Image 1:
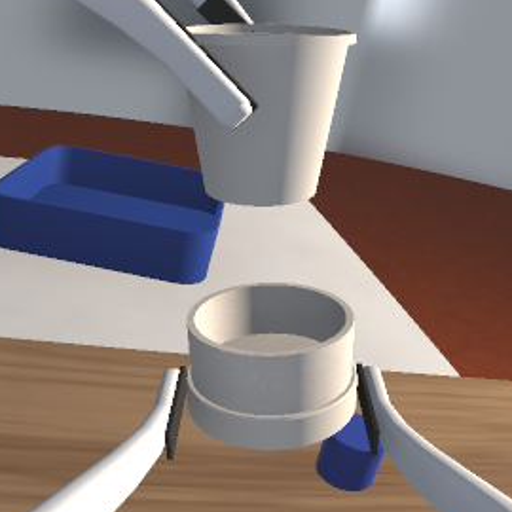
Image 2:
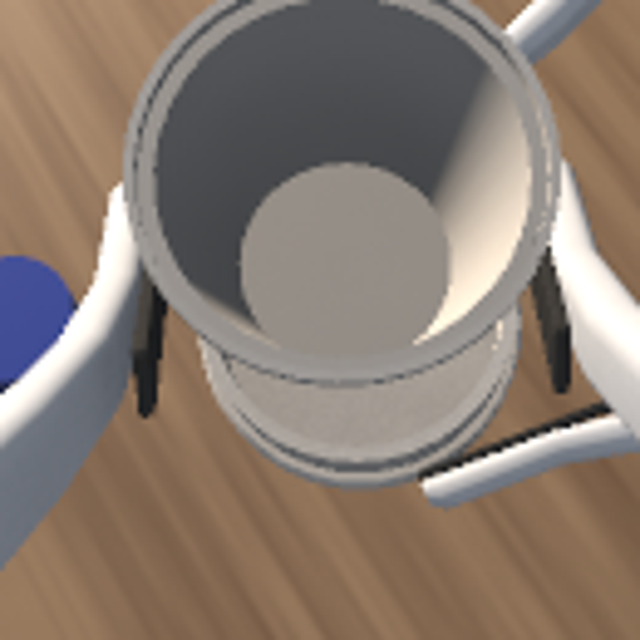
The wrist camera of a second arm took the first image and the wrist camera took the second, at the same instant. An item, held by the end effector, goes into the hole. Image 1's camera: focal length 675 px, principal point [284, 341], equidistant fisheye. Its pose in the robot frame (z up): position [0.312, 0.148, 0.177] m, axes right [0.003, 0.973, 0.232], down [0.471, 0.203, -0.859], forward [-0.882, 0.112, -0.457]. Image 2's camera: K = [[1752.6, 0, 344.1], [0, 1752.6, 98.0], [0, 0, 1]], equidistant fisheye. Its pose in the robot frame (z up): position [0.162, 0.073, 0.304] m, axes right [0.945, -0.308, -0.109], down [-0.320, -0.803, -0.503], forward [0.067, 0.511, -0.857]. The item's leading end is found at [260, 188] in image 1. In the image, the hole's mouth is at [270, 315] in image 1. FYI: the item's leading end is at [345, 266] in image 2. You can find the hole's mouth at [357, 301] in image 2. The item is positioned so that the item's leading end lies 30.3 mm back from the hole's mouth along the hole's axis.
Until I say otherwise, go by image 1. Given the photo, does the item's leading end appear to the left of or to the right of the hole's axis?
left
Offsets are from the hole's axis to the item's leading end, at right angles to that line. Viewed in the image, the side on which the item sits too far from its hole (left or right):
Left
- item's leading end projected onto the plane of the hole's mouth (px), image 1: [262, 313]
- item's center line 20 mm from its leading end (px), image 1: [262, 99]
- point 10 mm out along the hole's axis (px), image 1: [269, 275]
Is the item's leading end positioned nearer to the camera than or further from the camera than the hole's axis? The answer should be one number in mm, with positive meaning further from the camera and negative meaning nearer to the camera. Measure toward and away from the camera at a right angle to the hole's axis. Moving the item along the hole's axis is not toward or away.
1
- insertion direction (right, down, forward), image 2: [0.03, 0.30, 0.95]
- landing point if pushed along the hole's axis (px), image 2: [354, 318]
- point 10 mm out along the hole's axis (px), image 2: [354, 285]
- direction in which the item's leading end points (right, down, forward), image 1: [-0.03, 0.86, 0.50]
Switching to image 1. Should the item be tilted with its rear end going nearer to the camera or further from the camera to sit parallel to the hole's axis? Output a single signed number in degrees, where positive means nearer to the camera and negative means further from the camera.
-2.1
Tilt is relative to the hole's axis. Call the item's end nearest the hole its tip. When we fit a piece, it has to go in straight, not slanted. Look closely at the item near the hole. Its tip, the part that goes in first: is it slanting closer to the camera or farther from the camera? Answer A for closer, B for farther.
B
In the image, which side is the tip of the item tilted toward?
Left
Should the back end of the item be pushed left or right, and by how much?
Left, 1.7°
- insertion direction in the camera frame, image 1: [0.00, 0.88, 0.47]
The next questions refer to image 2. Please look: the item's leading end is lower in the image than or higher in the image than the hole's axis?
lower
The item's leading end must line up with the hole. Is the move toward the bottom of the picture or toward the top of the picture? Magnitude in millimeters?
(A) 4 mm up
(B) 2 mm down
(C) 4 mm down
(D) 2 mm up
D
